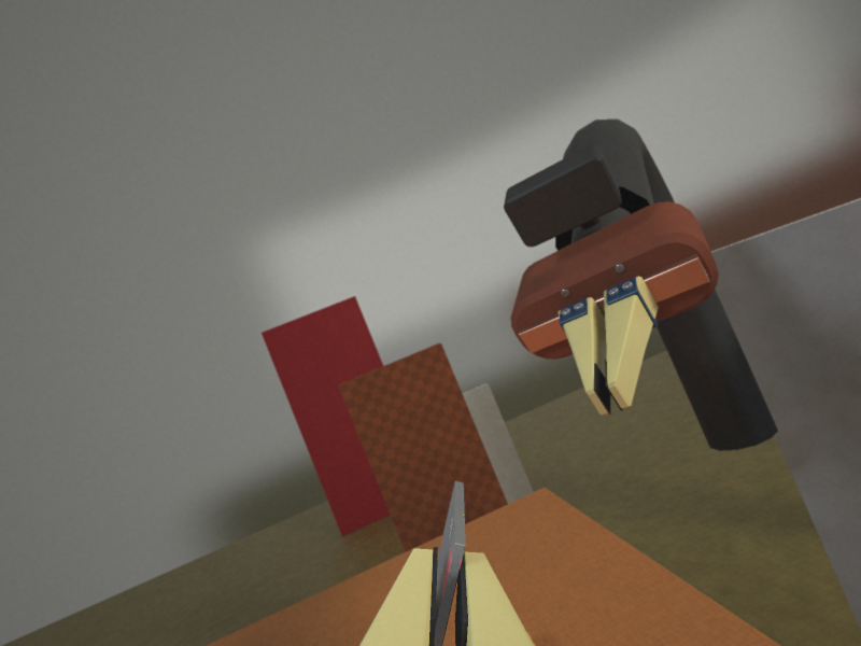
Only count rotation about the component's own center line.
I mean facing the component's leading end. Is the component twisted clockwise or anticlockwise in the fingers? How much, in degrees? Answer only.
Anticlockwise, 9°

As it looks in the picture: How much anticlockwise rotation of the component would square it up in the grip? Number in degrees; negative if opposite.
9

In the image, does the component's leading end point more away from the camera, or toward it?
Away
